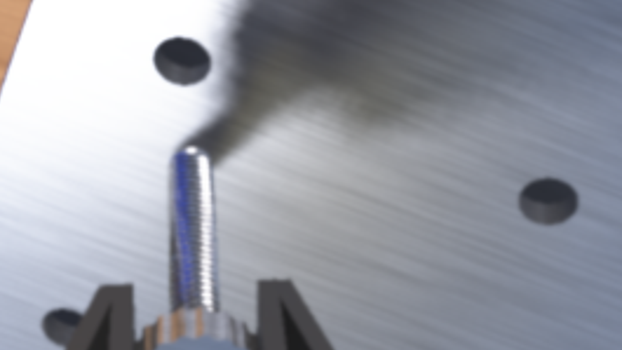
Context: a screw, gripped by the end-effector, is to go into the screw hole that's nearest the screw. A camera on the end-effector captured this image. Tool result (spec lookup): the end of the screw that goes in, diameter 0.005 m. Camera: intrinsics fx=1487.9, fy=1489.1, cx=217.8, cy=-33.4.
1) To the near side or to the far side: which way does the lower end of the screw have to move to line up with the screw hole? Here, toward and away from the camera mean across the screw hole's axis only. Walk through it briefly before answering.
Tip at (190, 164), screw hole at (181, 61)
Gap along the axis ≈ 0.5 mm
Pushed straight in, it lands at (190, 161)
Its miss has a component of 94.7 px to the far side
Scale that way ≈ 7.54 px/mm
Offset = 94.7 / 7.54 = 12.6 mm
So: near side

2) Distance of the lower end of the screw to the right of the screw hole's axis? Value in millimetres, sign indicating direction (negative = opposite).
3.8

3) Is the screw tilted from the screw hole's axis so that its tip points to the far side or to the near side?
far side

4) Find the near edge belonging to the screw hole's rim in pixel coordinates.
(188, 36)

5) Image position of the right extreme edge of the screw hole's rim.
(211, 69)

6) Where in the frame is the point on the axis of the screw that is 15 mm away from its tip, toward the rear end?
(193, 255)

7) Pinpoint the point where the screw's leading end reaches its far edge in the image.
(185, 182)

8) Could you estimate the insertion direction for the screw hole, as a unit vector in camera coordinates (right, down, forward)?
[0.14, -0.49, 0.86]

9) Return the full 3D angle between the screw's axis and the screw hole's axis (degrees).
10
